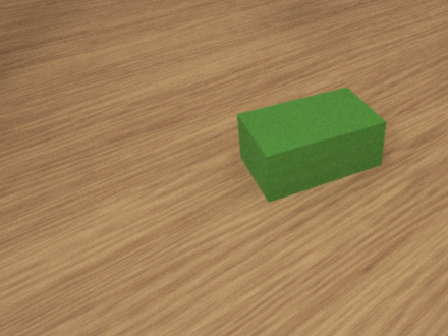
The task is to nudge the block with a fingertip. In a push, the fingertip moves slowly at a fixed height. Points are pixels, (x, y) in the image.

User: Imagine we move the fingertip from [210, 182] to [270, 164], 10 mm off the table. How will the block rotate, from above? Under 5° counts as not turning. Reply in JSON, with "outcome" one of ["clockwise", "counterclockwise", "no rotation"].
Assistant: {"outcome": "no rotation"}
